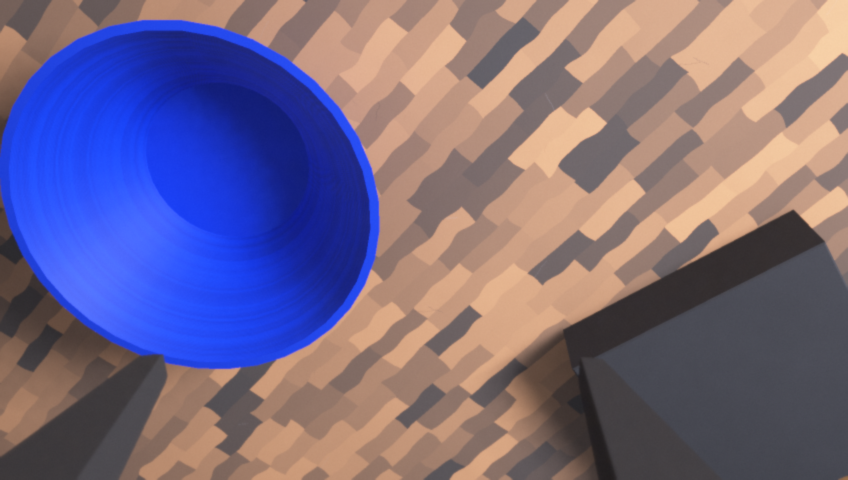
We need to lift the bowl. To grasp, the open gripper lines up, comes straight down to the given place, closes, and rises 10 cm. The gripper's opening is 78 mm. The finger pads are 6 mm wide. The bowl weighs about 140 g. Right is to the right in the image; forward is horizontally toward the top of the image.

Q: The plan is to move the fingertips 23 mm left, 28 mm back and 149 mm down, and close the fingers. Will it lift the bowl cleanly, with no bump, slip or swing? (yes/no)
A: no
